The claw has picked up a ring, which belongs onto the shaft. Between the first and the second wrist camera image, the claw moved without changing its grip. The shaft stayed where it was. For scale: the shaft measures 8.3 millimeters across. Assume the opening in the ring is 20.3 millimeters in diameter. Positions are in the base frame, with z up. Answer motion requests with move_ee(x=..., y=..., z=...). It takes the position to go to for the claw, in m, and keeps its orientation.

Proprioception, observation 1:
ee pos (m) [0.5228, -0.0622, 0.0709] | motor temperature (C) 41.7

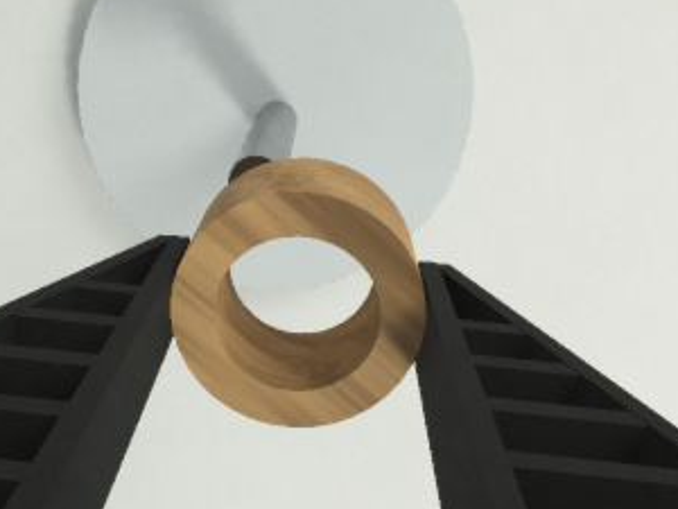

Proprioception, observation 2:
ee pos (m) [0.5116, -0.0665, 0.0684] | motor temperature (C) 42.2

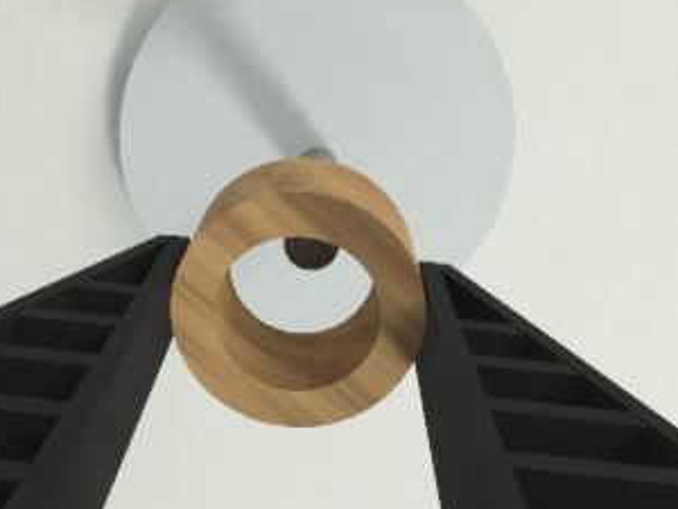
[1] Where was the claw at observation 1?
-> [0.5228, -0.0622, 0.0709]
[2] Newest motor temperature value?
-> 42.2 C
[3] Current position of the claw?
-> [0.5116, -0.0665, 0.0684]
